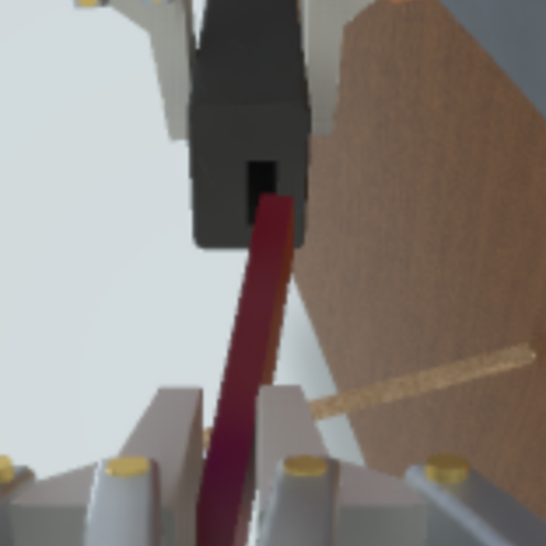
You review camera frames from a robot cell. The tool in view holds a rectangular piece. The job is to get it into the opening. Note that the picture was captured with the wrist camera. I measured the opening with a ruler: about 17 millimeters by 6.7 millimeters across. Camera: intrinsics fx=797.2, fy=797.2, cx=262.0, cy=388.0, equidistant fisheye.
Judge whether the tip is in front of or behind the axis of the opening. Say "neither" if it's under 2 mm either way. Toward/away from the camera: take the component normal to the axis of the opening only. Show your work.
Tip at (277, 227), opening at (261, 194)
Gap along the axis ≈ 20.3 mm
Pushed straight in, it lands at (276, 171)
Its miss has a component of 23.0 px toward the viewer
Scale that way ≈ 3.91 px/mm
Offset = 23.0 / 3.91 = 5.9 mm
Answer: in front
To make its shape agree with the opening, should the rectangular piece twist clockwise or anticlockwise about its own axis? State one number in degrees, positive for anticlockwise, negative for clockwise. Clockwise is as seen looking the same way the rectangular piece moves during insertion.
-2
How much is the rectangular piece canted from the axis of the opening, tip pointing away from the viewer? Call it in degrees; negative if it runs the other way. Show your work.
If it were straight, the rectangular piece would be seen about 36° from end-on
It's seen about 44° from end-on
Its rear end leans 44 - 36 = 8° away from the viewer, so its tip points toward the viewer
Answer: -8
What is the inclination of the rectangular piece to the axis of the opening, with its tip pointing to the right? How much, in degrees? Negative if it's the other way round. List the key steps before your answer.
Tip at (277, 227)
50 mm back along its center line: (236, 454)
If it were straight, that would be at (284, 430)
The difference has a component of 48.8 px to the left
At about 6.69 px/mm, that's 48.8 / 6.69 = 7.3 mm
Its rear end leans asin(7.3 / 50) = 8° that way, so its tip points to the right
Answer: 8
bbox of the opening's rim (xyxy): [245, 160, 277, 226]
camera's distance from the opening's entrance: 17.3 cm
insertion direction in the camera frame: [0.00, -0.74, 0.68]
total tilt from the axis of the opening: 12 deg
